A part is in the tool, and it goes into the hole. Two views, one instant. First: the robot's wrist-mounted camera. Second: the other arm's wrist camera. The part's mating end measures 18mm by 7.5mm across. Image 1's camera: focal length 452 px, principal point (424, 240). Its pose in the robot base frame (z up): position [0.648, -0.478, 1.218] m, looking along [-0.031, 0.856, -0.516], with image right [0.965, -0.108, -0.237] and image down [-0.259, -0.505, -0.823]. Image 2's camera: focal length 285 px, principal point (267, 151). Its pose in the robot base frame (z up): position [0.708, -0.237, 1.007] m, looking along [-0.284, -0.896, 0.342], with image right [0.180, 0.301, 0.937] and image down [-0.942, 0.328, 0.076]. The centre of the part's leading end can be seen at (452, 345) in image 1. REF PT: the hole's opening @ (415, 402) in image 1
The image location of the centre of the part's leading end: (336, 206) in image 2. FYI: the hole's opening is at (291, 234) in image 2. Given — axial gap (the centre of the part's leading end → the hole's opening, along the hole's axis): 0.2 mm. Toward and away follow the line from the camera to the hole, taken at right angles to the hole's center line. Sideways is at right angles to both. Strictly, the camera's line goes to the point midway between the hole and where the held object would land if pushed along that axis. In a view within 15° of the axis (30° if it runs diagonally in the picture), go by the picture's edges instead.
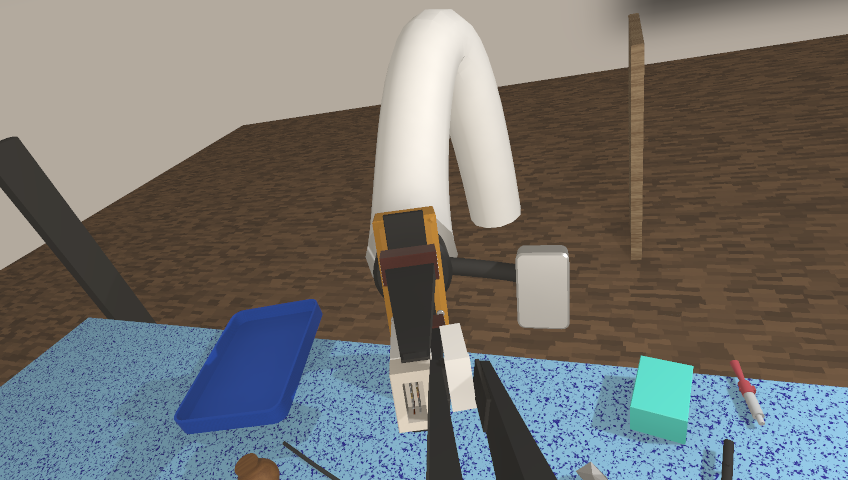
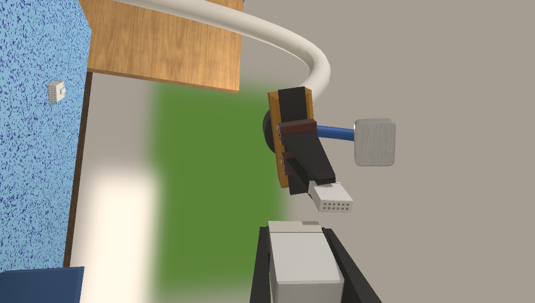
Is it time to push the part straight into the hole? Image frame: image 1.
No. Shift the part 16.6 mm left and 23.0 mm away from the camera. Then push it straight in.
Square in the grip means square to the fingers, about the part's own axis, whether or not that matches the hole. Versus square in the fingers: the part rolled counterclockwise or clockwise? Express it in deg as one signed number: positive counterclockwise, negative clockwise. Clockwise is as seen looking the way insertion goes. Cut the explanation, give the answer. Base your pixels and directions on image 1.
11.9
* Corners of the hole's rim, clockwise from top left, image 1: (402, 383), (422, 381), (428, 420), (408, 423)
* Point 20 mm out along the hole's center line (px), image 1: (417, 439)
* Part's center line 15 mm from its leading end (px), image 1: (457, 368)
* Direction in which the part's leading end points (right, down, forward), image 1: [-0.05, -0.30, 0.95]
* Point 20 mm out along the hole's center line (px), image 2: (286, 215)
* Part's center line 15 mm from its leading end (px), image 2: (328, 194)
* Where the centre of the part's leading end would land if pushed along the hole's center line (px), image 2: (336, 206)
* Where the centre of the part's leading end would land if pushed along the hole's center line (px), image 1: (452, 345)
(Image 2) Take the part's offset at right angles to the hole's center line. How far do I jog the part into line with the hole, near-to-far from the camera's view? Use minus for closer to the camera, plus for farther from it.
+5.3 mm
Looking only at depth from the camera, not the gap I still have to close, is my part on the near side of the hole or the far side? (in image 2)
It's on the near side.
